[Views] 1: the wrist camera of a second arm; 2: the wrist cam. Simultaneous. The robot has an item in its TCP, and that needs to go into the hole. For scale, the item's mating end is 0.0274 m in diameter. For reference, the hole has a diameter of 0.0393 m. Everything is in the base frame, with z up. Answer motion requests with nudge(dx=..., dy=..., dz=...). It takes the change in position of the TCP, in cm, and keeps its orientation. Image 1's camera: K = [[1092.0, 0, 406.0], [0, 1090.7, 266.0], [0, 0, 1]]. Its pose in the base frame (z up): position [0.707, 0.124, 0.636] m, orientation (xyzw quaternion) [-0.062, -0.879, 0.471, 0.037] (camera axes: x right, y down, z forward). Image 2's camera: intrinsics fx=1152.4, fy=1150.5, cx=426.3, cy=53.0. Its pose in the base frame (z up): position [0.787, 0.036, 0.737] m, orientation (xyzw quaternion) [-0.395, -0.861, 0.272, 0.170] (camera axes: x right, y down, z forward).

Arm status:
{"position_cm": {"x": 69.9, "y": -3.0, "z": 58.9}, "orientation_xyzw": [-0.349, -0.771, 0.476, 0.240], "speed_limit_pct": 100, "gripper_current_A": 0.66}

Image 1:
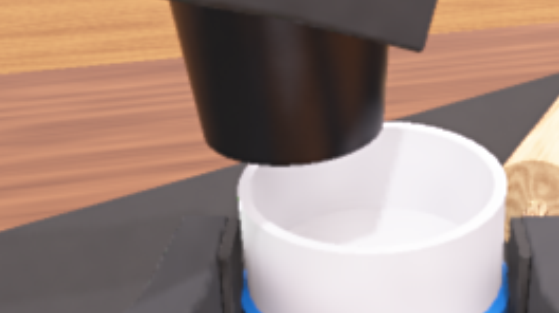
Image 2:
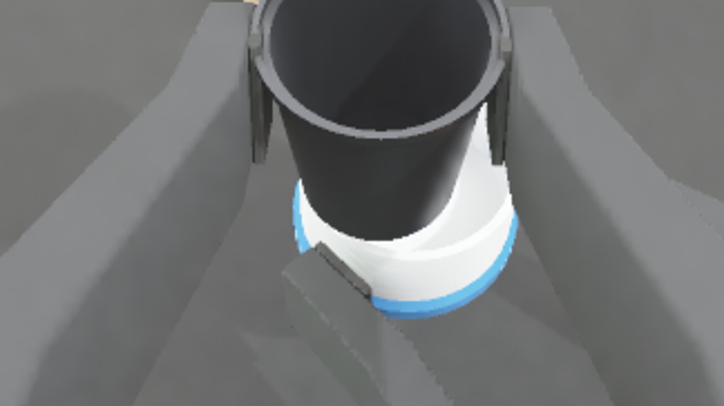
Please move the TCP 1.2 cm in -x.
nudge(dx=-1.2, dy=0.0, dz=0.0)
